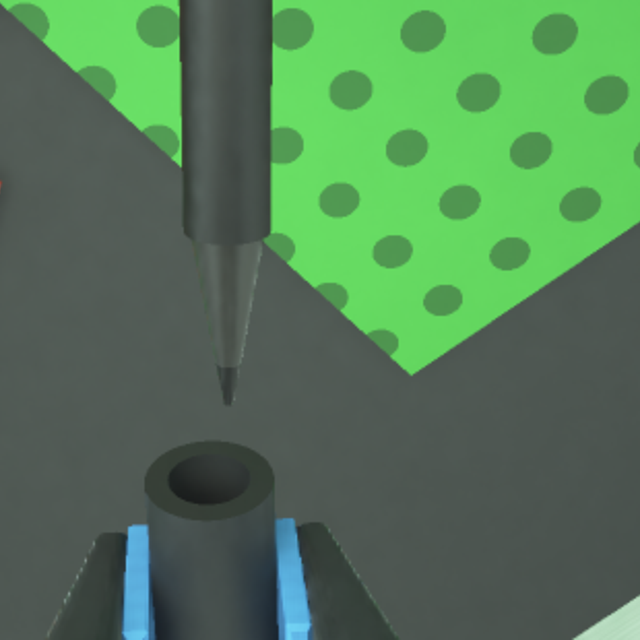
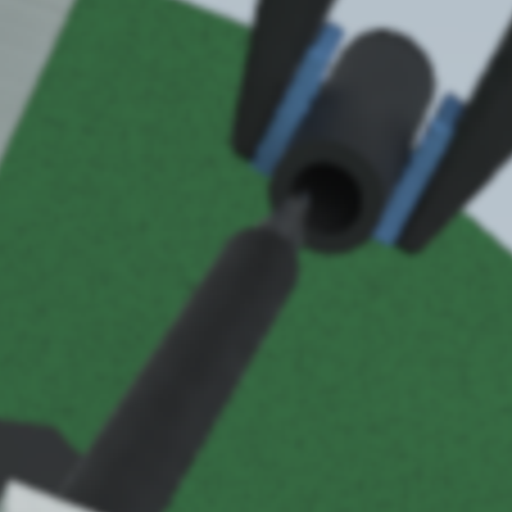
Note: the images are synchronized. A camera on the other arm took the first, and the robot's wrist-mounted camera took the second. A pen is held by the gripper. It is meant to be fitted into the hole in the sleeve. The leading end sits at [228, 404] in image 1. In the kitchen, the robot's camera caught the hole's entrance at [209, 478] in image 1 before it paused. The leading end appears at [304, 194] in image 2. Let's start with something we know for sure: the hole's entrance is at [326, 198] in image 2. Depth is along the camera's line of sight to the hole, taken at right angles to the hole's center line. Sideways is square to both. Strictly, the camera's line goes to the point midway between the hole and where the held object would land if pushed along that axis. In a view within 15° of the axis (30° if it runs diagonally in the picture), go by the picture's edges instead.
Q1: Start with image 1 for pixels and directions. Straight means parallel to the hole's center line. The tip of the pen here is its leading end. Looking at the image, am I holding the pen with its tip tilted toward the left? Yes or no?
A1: Yes
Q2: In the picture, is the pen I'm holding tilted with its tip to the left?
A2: Yes
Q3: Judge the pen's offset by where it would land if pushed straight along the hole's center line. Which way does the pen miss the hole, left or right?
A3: right
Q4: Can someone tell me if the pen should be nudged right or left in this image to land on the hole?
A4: It should be nudged left.
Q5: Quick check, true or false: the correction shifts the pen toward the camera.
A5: False
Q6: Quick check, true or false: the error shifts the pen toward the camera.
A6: True
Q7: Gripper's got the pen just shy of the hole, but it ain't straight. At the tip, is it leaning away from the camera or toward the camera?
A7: Toward
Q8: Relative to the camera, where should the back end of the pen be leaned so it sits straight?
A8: Toward the camera
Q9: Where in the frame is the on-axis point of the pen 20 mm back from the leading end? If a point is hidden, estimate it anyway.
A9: [227, 193]
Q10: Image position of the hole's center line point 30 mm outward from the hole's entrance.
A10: [194, 189]
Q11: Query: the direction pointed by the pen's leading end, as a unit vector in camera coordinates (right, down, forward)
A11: [0.02, 0.97, 0.25]
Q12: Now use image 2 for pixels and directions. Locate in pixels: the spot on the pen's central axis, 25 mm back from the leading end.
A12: [236, 303]
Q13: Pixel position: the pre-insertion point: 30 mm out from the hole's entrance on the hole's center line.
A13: [266, 317]
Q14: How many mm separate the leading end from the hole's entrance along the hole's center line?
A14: 11 mm
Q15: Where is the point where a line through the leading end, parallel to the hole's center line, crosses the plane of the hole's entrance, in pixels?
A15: [324, 156]
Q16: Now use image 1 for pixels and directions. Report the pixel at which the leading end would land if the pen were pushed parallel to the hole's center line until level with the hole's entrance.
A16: [232, 503]
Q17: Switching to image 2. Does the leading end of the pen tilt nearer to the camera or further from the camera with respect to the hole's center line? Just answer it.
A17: Nearer
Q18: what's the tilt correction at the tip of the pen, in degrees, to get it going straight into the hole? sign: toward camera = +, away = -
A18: -3°
